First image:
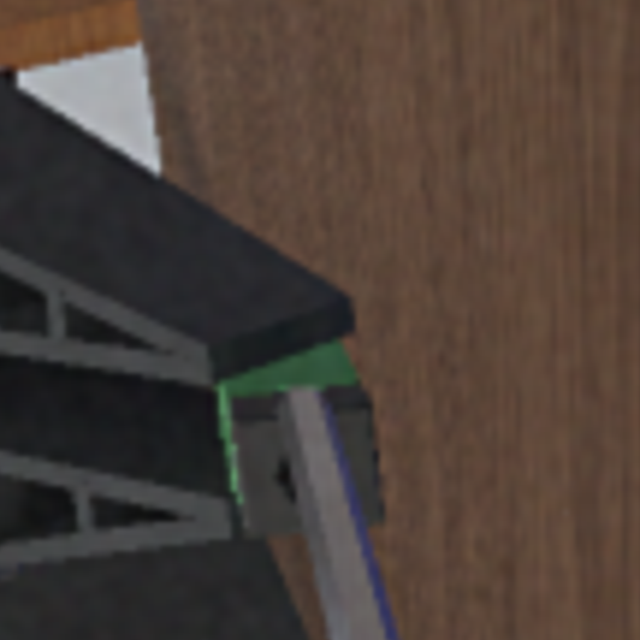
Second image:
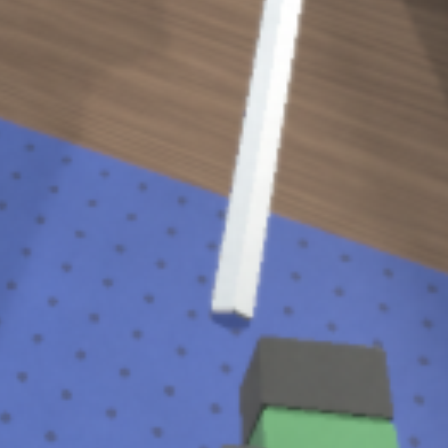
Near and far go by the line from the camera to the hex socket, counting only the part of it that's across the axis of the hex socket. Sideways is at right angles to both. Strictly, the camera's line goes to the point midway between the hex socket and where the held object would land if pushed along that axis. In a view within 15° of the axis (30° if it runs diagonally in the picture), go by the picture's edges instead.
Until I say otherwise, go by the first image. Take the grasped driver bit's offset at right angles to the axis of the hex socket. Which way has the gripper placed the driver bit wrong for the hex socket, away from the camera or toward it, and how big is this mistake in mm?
Toward the camera, 6.6 mm.
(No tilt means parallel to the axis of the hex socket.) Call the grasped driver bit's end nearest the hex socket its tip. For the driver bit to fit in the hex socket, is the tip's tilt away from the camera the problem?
No
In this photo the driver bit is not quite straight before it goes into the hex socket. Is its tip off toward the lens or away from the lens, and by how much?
Toward the lens, 10°
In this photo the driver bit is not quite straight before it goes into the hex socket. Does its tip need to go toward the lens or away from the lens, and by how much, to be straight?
Away from the lens, 10°
